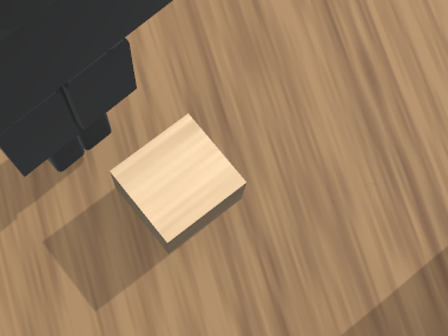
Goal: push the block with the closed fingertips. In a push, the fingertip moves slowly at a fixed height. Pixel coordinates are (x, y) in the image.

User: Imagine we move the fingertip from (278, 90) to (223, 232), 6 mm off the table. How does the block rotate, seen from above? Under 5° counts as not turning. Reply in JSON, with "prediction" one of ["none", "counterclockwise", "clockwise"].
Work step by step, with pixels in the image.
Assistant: In the image, it goes mostly down.
The center of mass is at (178, 185).
The push's line passes right of the center of mass.
Pushing down, right of the center of mass, turns it clockwise.
Answer: {"prediction": "clockwise"}
